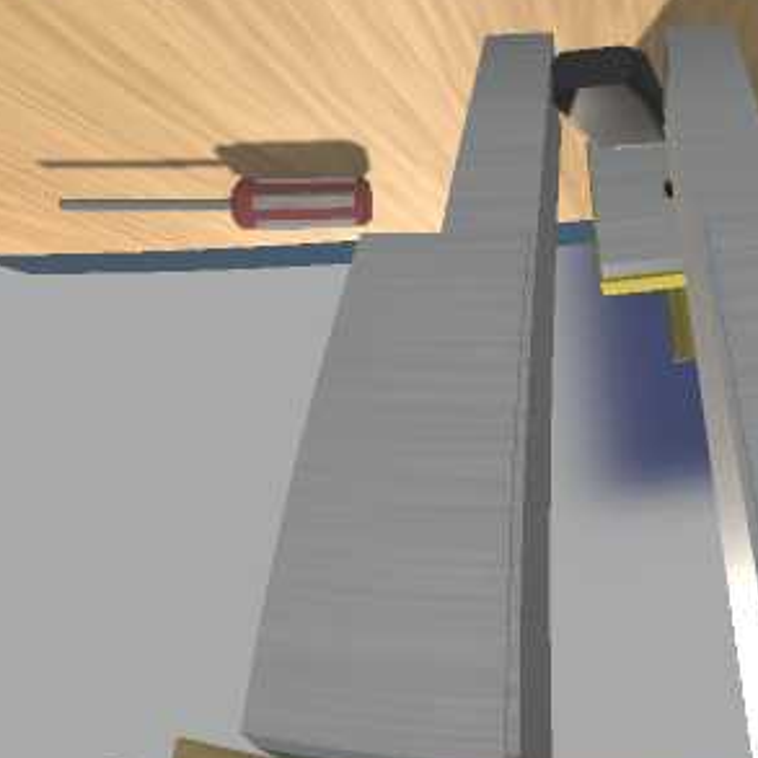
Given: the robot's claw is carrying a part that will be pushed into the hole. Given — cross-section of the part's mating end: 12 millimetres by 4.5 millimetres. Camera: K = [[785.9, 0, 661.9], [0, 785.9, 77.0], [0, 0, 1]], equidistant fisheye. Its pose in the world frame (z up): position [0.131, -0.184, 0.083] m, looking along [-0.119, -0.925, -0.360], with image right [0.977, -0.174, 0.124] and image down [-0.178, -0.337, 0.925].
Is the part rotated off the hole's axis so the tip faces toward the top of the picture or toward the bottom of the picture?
up
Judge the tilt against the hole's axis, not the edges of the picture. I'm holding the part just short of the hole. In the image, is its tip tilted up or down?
Up
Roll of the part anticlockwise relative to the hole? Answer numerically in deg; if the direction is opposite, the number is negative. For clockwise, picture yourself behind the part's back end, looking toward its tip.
-4
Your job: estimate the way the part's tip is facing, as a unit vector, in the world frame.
[-0.05, -1.00, -0.05]
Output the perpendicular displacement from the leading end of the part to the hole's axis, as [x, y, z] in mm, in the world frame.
[15.3, -3.5, -0.7]
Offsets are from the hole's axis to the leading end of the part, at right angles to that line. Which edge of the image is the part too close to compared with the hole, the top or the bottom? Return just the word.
bottom
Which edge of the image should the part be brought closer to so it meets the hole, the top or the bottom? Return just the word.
top
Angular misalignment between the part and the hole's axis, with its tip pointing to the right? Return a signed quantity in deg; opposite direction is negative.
10
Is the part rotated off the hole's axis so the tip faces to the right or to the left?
right
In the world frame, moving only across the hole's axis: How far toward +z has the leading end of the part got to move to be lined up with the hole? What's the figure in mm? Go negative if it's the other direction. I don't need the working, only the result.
-0.7
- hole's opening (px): (685, 187)
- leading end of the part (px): (638, 137)
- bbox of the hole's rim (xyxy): [664, 177, 705, 197]
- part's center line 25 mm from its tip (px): (620, 109)
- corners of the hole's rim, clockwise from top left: (664, 182), (703, 177), (705, 192), (666, 197)
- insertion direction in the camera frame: [-0.05, 0.37, 0.93]
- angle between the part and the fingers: 50 deg
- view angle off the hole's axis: 14 deg
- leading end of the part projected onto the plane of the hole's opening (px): (635, 195)
